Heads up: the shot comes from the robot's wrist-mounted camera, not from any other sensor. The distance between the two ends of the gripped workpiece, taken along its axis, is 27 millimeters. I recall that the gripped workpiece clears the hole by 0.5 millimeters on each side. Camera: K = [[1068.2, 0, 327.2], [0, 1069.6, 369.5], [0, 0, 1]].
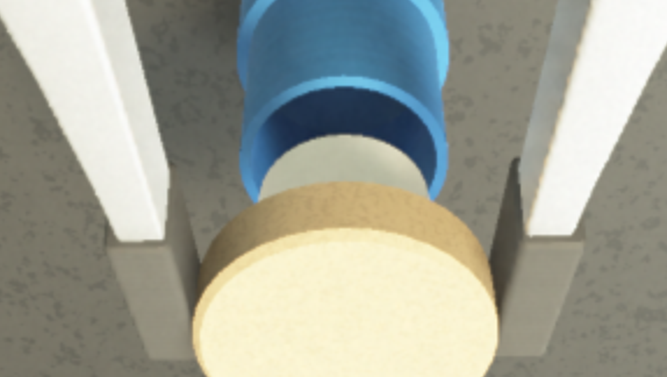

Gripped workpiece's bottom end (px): [343, 203]
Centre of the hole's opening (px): [343, 165]
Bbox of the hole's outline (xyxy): [250, 86, 436, 234]
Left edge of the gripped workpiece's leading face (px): [260, 204]
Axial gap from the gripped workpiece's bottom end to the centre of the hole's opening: 0.0121 m
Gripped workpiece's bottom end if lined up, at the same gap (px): [344, 220]
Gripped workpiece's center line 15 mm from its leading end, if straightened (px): [344, 280]
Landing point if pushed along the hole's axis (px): [343, 148]

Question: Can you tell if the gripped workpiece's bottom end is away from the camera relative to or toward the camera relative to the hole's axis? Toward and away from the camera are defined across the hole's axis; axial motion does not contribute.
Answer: Toward

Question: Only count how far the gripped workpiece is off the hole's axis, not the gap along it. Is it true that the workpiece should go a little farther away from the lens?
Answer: Yes
